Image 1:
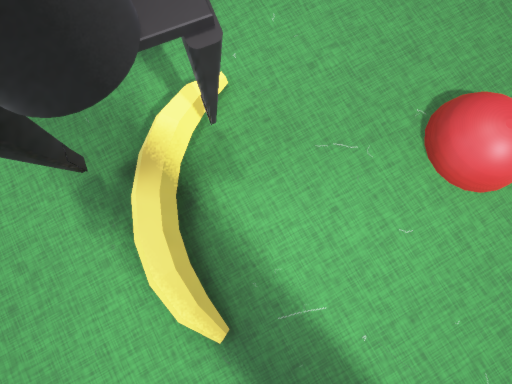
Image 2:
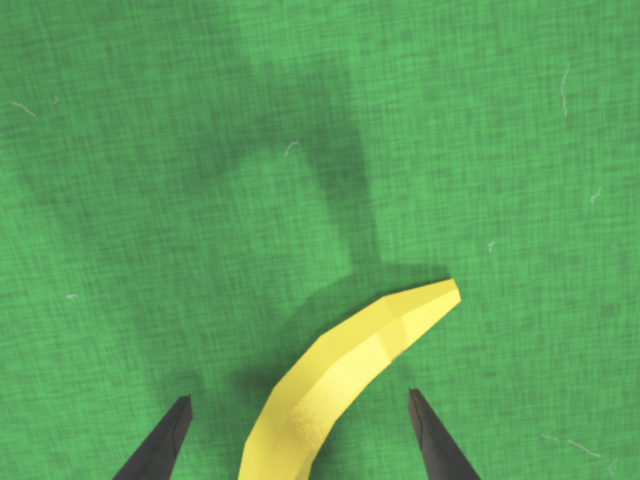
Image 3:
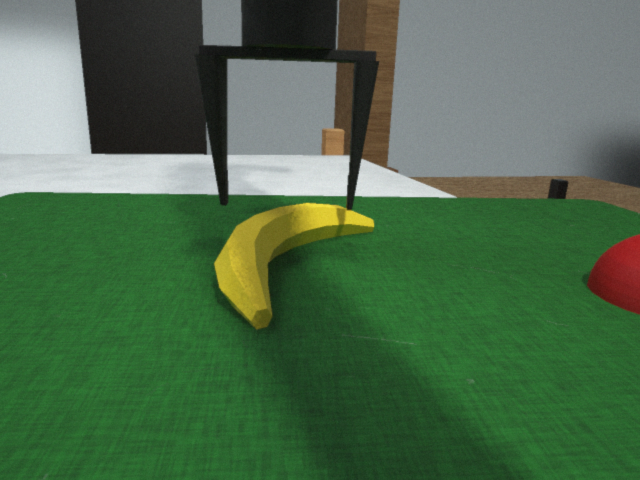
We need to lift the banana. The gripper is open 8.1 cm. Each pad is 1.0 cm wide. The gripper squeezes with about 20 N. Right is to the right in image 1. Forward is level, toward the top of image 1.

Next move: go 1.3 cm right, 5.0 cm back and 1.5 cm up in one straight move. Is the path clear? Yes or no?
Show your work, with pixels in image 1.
Path of the gripper's tip: (148, 141) to (158, 216)
Height above the table: 2.4 cm to 3.9 cm
Nothing is in the way.
Answer: Yes
